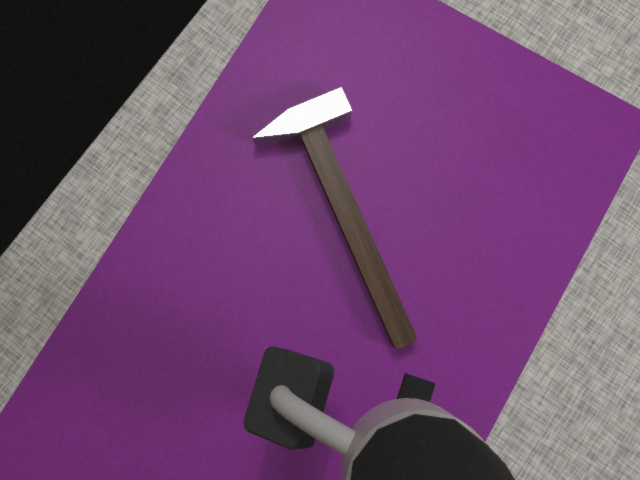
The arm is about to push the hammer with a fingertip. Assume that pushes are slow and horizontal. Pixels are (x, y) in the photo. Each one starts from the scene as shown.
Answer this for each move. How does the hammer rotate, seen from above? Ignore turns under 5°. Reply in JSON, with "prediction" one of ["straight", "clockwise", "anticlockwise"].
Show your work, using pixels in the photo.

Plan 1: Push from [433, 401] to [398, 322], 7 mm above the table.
Center of mass: [315, 133]
Looking along the push, its line passes 1 mm left of the center of mass.
That leaves almost no lever to turn it.
Answer: {"prediction": "straight"}

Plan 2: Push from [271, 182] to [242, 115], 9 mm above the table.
Center of mass: [315, 133]
Looking along the push, its line passes 49 mm left of the center of mass.
Pushing on the left turns it clockwise.
Answer: {"prediction": "clockwise"}
